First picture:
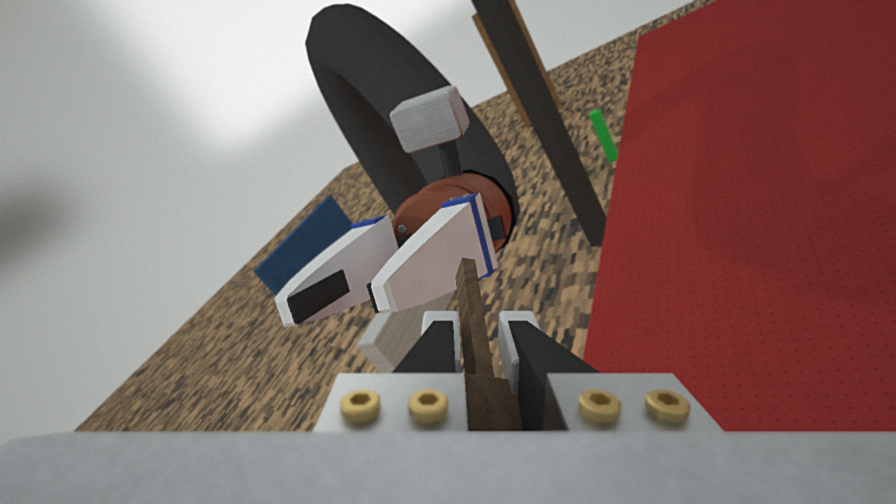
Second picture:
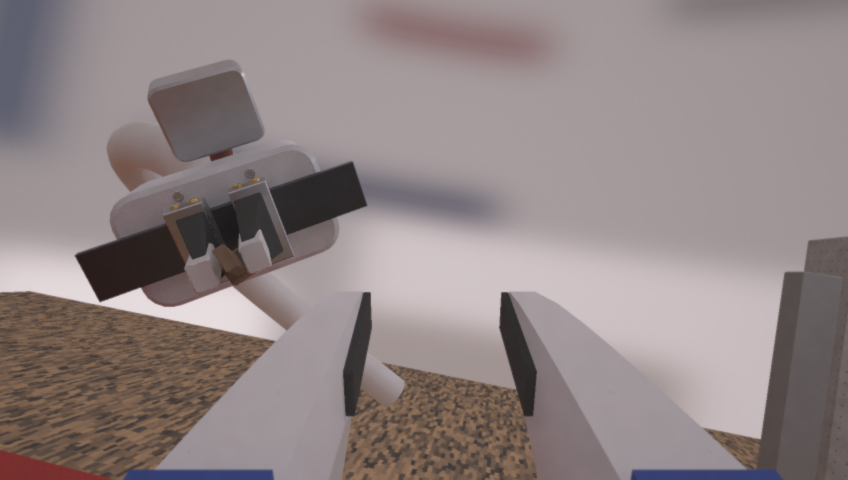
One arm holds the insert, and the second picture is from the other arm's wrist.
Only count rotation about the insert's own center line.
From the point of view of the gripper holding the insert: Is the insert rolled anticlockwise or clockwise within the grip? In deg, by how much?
Clockwise, 13.7°
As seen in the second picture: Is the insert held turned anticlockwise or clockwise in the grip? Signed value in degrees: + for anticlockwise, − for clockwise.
13.7
